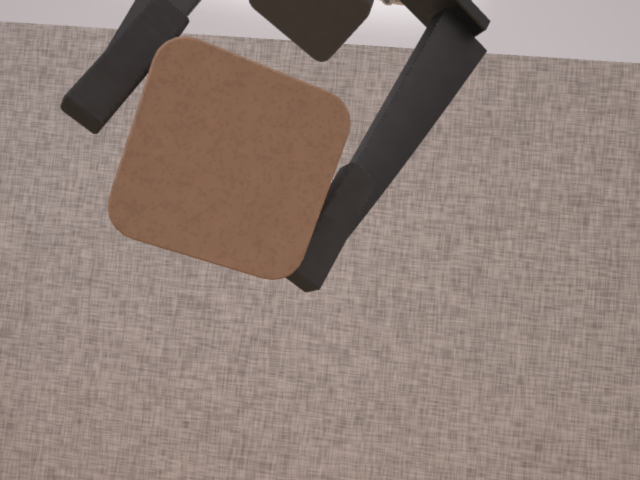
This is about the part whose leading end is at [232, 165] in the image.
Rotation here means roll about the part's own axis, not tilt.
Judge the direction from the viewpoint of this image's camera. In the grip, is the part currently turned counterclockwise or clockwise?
counterclockwise
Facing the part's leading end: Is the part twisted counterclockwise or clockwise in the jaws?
counterclockwise
